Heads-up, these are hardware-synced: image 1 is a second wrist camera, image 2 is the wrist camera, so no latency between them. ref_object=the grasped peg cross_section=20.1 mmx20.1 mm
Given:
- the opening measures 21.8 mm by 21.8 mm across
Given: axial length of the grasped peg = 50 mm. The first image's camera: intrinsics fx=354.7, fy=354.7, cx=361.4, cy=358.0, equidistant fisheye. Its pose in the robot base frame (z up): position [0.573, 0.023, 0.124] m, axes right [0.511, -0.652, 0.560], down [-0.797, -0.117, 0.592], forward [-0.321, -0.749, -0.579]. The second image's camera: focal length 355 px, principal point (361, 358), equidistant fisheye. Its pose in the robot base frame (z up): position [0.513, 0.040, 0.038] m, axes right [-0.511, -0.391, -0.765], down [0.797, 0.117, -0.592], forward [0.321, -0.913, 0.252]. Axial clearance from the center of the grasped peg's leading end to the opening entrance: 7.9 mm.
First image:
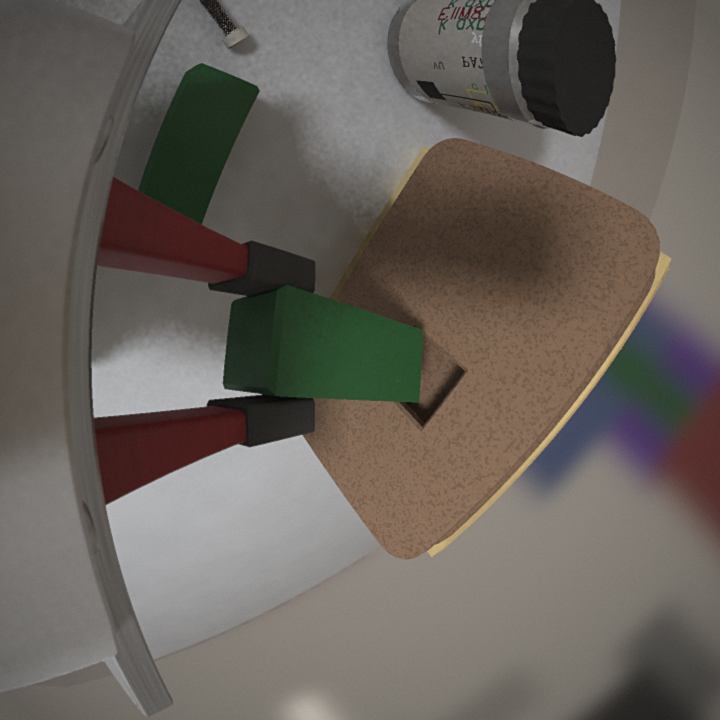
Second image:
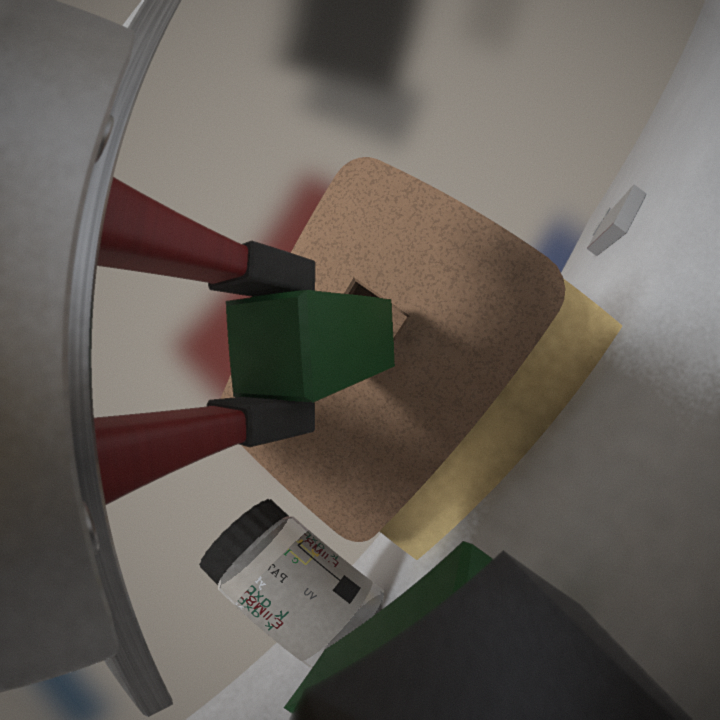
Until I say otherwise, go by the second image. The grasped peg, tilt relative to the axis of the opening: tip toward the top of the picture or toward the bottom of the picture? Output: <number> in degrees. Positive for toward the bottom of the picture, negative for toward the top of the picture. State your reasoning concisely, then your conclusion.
Tip at (363, 333)
30 mm back along its center line: (314, 340)
If it were straight, that would be at (314, 340)
The difference has a component of 0.0 px toward the bottom of the picture
At about 4.24 px/mm, that's 0.0 / 4.24 = 0.0 mm
Its rear end leans asin(0.0 / 30) = 0° that way
Answer: 0

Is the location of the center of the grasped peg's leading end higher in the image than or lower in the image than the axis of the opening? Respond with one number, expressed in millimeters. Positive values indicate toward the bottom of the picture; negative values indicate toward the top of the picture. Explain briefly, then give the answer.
Tip at (363, 333), opening at (362, 325)
Gap along the axis ≈ 7.9 mm
Pushed straight in, it lands at (372, 332)
Its miss has a component of 8.1 px toward the bottom of the picture
Scale that way ≈ 2.99 px/mm
Offset = 8.1 / 2.99 = 2.7 mm
Answer: 2.7

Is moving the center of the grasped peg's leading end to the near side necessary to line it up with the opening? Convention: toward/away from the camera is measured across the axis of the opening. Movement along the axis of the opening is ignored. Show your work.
The second image: tip at (363, 333), opening at (362, 325)
The first image: tip at (394, 366), opening at (418, 377)
Let g be the gap along the axis, d the offset away from the second image's camera, and s the offset downward in the second image
s ≈ 2.7 mm
In the second image it looks -0.1 mm out along the axis: 0.39 g + 0.92 d - 0.03 s = -0.1
In the first image it looks 7.4 mm out along the axis: 0.53 g - 0.84 d + 0.13 s = 7.4
Solving: g = 7.9 mm, d = -3.4 mm
Answer: No
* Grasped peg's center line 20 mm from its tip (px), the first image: (348, 358)
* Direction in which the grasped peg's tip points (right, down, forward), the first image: [0.65, 0.12, 0.75]
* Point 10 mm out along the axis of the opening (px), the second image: (350, 326)
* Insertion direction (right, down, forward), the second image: [0.39, -0.12, 0.91]
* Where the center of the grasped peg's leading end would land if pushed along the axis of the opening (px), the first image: (409, 368)
